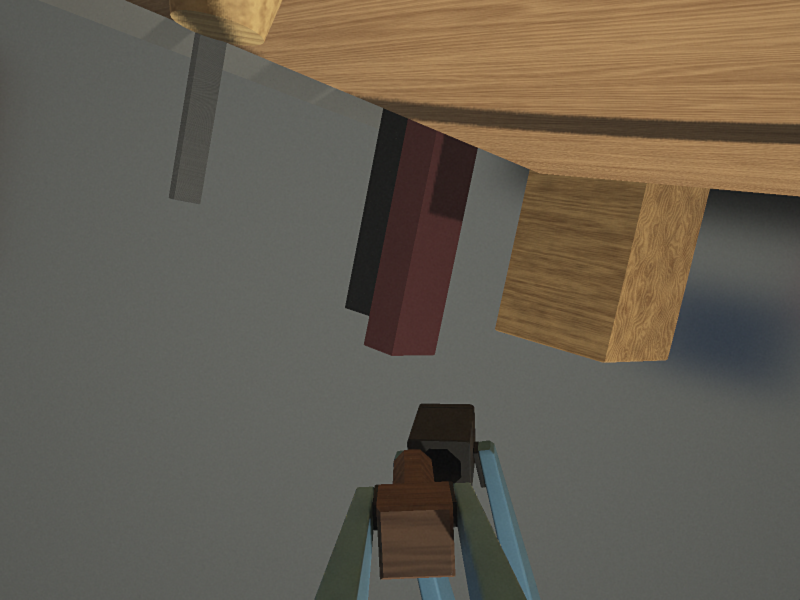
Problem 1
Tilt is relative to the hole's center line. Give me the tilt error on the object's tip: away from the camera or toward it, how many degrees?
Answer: Away from the camera, 12°
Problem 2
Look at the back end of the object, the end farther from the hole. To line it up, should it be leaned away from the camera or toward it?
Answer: Away
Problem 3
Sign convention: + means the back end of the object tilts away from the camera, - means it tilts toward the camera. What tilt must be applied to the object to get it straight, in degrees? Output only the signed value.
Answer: +12
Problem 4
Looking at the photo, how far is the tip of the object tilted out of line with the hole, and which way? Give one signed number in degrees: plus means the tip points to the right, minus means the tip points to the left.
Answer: -7°
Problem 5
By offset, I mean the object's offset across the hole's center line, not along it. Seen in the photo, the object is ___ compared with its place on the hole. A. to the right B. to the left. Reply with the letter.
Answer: B
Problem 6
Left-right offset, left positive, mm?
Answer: 8.6 mm
